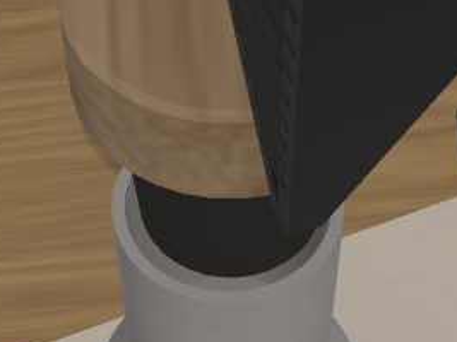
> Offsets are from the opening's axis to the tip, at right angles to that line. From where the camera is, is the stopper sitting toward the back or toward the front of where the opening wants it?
front
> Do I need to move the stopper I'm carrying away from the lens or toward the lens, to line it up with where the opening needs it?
I need to move it away from the lens.
